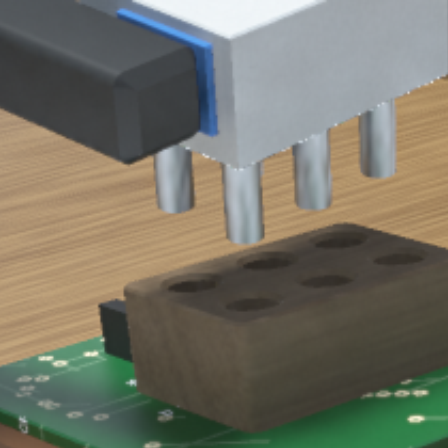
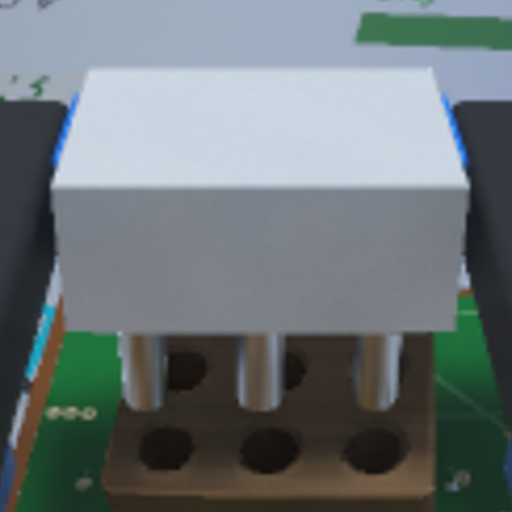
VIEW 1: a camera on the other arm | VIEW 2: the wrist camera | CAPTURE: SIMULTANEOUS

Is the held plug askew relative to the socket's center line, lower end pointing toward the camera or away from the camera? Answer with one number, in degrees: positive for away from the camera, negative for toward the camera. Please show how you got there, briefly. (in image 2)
If it were straight, the held plug would be seen about 42° from end-on
It's seen about 52° from end-on
Its upper end leans 52 - 42 = 10° away from the camera, so its lower end points toward the camera
Answer: -10

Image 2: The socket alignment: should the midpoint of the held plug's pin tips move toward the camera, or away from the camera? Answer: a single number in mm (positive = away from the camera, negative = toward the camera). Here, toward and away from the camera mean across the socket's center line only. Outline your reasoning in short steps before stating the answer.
Image 2: lower end at [260, 362], socket at [273, 406]
Image 1: lower end at [279, 186], socket at [296, 269]
Let g be the gap along the axis, d the offset away from image 2's camera, and s the offset to the right in image 2
s ≈ -0.6 mm
In image 2 it looks 5.0 mm out along the axis: 0.63 g + 0.77 d = 5.0
In image 1 it looks 10.5 mm out along the axis: 0.96 g - 0.18 d - 0.22 s = 10.5
Solving: g = 10.4 mm, d = -2.0 mm
Answer: 2.0

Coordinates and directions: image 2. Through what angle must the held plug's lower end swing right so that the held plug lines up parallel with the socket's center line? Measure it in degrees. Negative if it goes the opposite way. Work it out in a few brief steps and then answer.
Lower end at [260, 362]
20 mm back along its center line: [260, 205]
If it were straight, that would be at [236, 228]
The difference has a component of 27.4 px right
At about 10.07 px/mm, that's 27.4 / 10.07 = 2.7 mm
Its upper end leans asin(2.7 / 20) = 8° that way, so its lower end points left
Answer: 8

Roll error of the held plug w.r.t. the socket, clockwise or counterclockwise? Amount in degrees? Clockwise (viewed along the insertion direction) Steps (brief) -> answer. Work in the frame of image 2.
Across its lower end, its midline runs from [135, 361] to [384, 361]
Matched to the socket, that would run from [137, 352] to [384, 369]
So it's rolled about 6° counterclockwise
Answer: Counterclockwise, 6 degrees
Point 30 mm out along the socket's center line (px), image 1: [273, 33]
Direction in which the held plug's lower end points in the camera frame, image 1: [-0.05, 0.79, 0.61]
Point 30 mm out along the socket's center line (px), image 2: [240, 217]
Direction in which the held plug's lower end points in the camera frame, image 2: [0.00, 0.90, 0.43]
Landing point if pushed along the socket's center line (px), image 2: [270, 420]
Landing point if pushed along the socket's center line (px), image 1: [286, 265]

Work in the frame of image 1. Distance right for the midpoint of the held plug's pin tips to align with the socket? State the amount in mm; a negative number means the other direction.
1.2

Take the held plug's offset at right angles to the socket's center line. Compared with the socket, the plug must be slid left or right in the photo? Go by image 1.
Right

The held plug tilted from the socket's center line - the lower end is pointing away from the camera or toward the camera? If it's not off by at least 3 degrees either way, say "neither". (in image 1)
Away

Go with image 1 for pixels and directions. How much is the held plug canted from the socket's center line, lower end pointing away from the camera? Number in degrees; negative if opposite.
12
